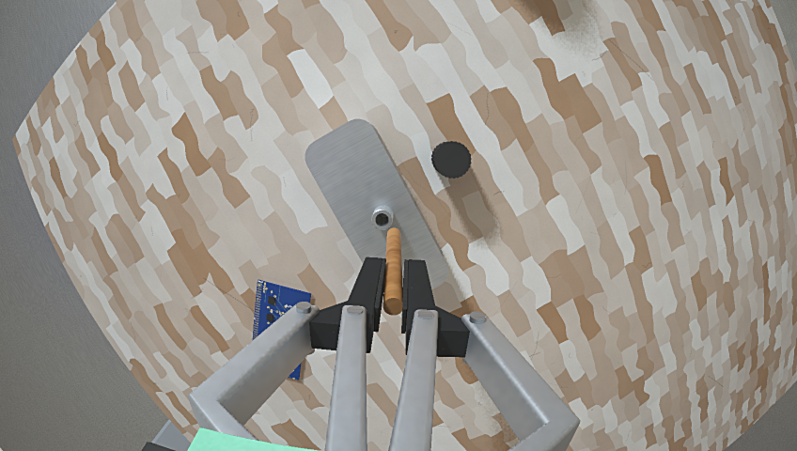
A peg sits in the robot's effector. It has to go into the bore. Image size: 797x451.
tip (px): [393, 234]
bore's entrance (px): [382, 220]
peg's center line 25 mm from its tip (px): [393, 253]
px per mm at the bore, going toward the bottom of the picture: 1.9

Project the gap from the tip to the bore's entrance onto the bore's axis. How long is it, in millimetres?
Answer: Can't tell exactly when looking along the axis: about 5 to 26 mm. A look from the side would help.
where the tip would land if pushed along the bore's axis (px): [394, 229]
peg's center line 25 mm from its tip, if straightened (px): [392, 247]

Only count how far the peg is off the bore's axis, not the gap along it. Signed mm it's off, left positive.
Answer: -6.6 mm

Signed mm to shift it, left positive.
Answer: 6.6 mm

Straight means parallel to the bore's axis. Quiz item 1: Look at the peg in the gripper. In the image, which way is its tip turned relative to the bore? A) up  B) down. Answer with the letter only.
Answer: A

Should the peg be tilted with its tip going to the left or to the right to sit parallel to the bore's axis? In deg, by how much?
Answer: 1.3 deg right

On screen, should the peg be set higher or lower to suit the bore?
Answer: higher

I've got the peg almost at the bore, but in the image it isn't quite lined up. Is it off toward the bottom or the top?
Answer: bottom
